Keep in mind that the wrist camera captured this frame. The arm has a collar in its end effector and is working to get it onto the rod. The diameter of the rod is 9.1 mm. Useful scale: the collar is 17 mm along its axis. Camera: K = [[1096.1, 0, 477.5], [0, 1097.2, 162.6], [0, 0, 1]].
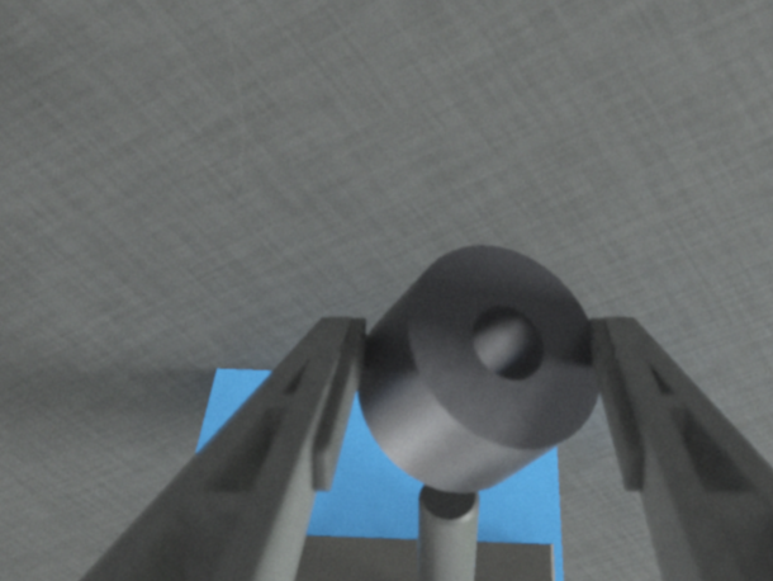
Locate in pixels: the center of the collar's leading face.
(449, 392)
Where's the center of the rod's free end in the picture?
(449, 496)
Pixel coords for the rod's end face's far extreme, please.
(450, 473)
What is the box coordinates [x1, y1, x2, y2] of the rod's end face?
[422, 473, 475, 519]
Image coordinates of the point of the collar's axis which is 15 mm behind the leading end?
(500, 348)
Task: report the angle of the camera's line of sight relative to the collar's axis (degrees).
34.7 deg
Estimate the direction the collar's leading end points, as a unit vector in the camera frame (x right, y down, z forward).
[-0.46, 0.52, 0.72]
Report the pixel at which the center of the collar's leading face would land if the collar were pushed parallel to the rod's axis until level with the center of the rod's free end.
(445, 486)
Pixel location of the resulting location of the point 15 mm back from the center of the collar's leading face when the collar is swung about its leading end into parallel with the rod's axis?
(452, 317)
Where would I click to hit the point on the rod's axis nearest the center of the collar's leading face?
(453, 403)
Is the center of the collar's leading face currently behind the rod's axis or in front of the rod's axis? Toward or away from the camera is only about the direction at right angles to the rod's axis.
Behind
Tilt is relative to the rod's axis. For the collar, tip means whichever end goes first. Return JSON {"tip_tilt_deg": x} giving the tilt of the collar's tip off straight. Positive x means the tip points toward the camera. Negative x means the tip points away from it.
{"tip_tilt_deg": -14.3}
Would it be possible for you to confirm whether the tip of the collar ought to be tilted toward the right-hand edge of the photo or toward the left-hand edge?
It ought to be tilted toward the right-hand edge.
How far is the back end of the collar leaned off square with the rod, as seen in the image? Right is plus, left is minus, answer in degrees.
25.1°
